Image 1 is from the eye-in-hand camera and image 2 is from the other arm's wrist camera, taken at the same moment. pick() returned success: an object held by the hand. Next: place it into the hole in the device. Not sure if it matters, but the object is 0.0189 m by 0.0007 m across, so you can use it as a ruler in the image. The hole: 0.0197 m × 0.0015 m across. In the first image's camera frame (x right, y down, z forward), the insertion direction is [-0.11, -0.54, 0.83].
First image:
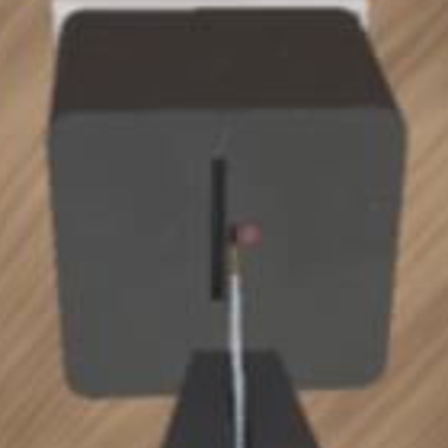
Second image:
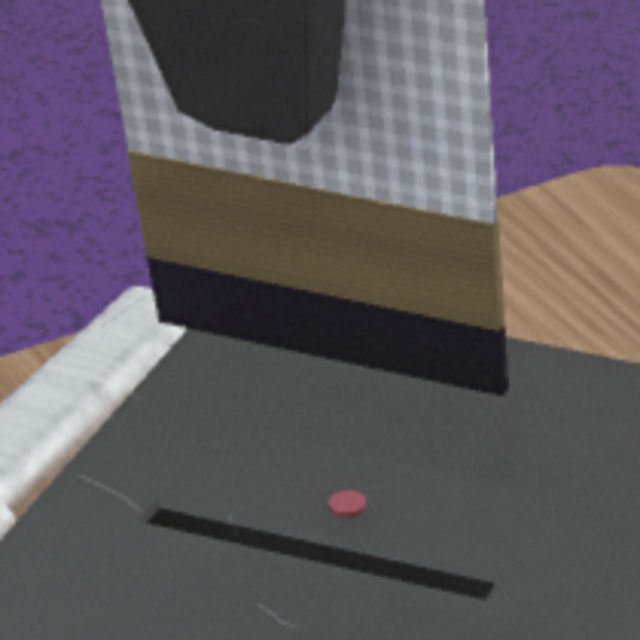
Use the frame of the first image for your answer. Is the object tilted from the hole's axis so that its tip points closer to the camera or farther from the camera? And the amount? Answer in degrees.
0°
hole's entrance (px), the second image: [318, 548]
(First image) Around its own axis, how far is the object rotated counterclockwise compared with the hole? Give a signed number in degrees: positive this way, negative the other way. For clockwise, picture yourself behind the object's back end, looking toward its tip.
0
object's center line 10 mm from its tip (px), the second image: [310, 183]
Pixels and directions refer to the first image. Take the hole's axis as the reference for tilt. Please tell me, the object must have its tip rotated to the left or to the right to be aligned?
To the left.
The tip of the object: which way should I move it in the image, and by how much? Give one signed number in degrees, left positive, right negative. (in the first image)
3°
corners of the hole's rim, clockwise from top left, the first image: [210, 160], [223, 160], [223, 301], [210, 301]
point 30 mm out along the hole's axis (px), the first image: [235, 383]
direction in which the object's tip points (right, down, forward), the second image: [-0.02, 0.70, 0.72]
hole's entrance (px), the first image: [217, 233]
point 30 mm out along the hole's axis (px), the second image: [258, 24]
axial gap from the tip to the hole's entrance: 12.0 mm
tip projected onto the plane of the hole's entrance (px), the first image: [225, 243]
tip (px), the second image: [331, 355]
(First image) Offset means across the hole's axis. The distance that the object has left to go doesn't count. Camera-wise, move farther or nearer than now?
Nearer
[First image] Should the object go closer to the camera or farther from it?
Closer
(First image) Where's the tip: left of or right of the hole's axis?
right
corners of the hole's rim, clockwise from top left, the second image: [158, 503], [494, 578], [483, 596], [145, 519]
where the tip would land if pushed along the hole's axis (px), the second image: [350, 543]
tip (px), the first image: [232, 297]
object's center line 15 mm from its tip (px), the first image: [234, 377]
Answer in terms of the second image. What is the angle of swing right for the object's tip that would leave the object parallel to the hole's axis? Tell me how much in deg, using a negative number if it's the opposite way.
-1
